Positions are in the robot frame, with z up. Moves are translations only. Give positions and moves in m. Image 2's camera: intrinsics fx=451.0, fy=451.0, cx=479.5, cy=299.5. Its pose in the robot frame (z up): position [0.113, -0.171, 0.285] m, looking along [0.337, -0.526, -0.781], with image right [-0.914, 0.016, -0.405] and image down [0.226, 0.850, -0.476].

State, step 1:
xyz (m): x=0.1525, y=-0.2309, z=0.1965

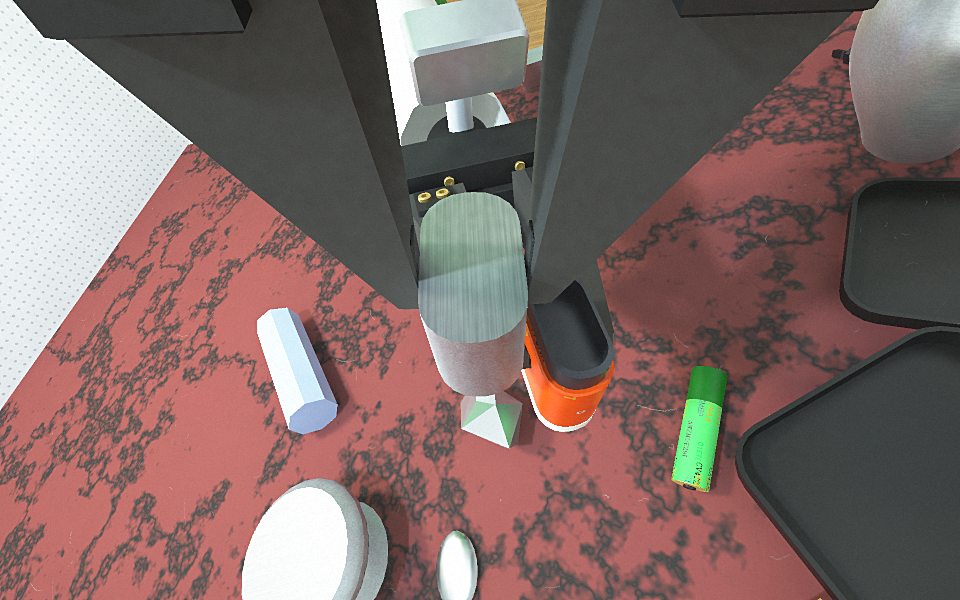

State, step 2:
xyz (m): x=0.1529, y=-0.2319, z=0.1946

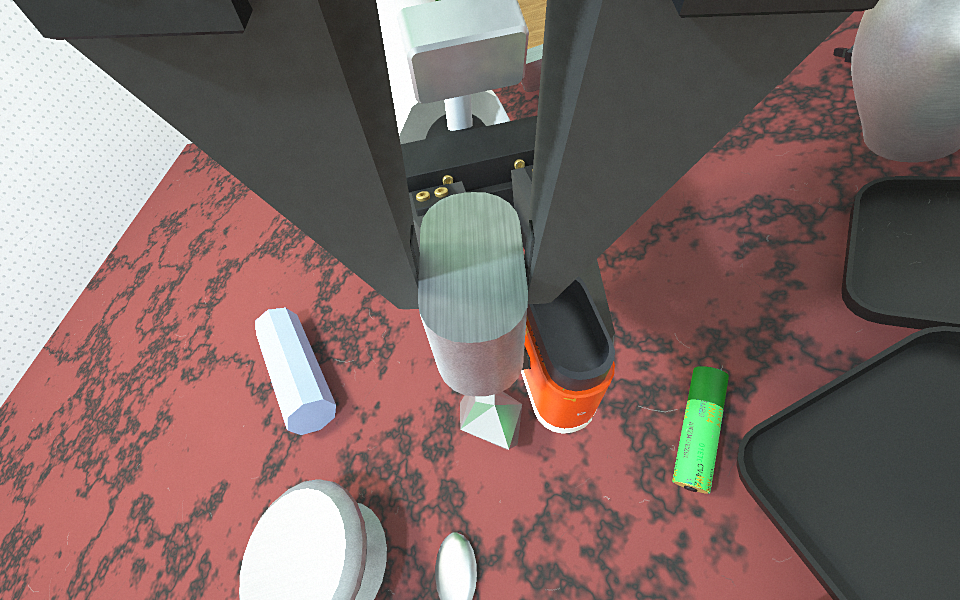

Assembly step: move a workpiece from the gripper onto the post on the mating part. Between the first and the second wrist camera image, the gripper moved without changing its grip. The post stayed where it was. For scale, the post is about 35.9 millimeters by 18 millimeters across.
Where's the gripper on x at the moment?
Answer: 0.1529
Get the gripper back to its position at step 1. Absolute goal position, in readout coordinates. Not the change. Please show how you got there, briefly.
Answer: Now at x=0.1529, y=-0.2319, z=0.1946
Move by x=-0.0004, y=0.0010, z=0.0019
x: 0.1529 - 0.0004 = 0.1525
y: -0.2319 + 0.0010 = -0.2309
z: 0.1946 + 0.0019 = 0.1965
So: x=0.1525, y=-0.2309, z=0.1965
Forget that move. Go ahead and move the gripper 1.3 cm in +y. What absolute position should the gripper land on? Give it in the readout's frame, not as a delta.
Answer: x=0.1529, y=-0.2189, z=0.1946
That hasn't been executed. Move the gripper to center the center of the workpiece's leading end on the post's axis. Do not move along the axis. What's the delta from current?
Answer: x=-0.0236, y=-0.0010, z=-0.0090
